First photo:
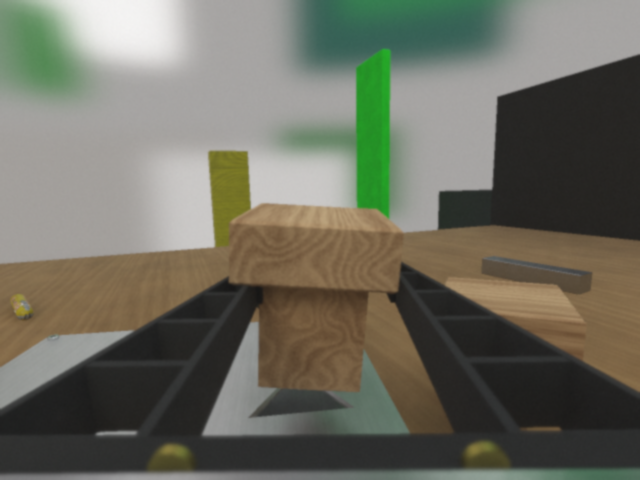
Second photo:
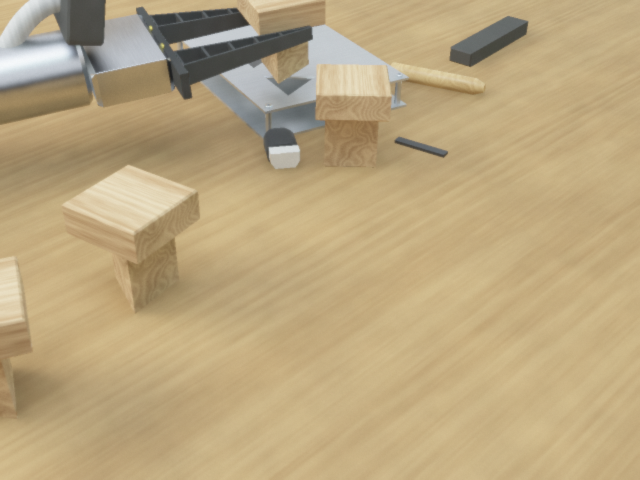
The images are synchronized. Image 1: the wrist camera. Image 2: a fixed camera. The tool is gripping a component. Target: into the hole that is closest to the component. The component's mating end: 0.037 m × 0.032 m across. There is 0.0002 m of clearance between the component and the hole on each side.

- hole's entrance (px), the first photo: [300, 395]
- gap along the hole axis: 13 mm
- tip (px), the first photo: [310, 374]
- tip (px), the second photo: [283, 70]
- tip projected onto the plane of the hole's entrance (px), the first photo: [310, 404]
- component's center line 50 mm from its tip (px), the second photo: [280, 9]

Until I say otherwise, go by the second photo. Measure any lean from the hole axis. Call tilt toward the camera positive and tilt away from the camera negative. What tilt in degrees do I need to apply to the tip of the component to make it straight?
+5°

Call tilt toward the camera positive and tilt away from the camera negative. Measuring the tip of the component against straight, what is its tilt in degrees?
-5°

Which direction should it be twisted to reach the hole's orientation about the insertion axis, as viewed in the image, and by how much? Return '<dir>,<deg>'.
counterclockwise,8

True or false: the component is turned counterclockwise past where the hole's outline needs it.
False
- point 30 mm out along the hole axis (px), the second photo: [288, 45]

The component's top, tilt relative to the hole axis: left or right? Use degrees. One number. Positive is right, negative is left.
-2

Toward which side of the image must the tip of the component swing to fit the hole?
Left
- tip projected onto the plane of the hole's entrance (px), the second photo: [283, 86]
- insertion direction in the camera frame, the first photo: [0.02, 0.99, 0.17]

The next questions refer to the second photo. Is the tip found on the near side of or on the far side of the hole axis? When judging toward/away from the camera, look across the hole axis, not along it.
near side

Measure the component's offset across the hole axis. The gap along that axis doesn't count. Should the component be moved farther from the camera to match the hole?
Yes
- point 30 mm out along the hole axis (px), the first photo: [297, 326]
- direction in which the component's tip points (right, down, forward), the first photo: [-0.06, 0.97, 0.23]
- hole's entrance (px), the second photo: [289, 82]
